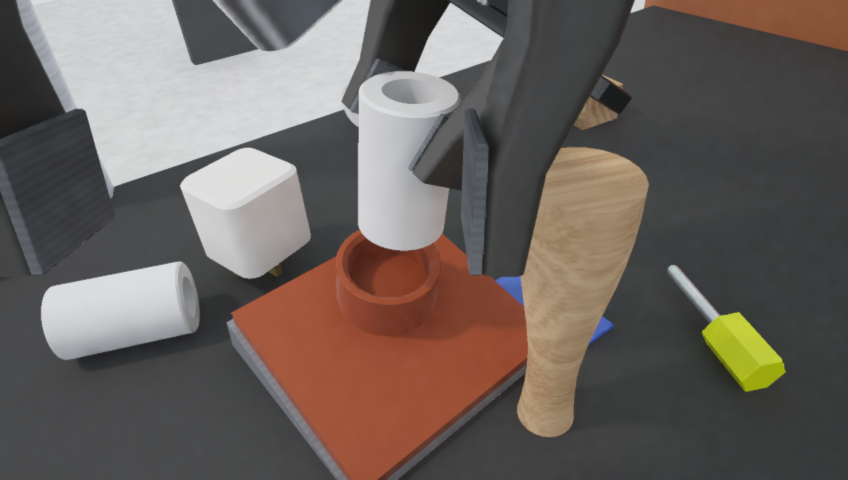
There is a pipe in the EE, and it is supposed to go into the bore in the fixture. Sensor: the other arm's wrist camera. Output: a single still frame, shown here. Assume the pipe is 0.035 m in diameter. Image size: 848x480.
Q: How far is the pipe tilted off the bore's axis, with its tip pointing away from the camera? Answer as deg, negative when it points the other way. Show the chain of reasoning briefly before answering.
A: Tip at (401, 222)
50 mm back along its center line: (409, 110)
If it were straight, that would be at (409, 119)
The difference has a component of 10.9 px away from the camera
At about 1.68 px/mm, that's 10.9 / 1.68 = 6.5 mm
Its tail end leans asin(6.5 / 50) = 7° that way, so its tip points toward the camera
Answer: -7

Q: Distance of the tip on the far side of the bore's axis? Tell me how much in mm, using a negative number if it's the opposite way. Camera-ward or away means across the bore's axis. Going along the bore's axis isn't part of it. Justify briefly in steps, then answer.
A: Tip at (401, 222), bore at (388, 261)
Gap along the axis ≈ 21.8 mm
Pushed straight in, it lands at (398, 256)
Its miss has a component of 5.0 px away from the camera
Scale that way ≈ 1.74 px/mm
Offset = 5.0 / 1.74 = 2.9 mm
Answer: 2.9

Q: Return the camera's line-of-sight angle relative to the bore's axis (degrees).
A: 40

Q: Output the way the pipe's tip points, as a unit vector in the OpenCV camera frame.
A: [-0.08, 0.76, 0.64]

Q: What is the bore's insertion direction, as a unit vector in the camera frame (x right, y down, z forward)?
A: [-0.09, 0.67, 0.73]
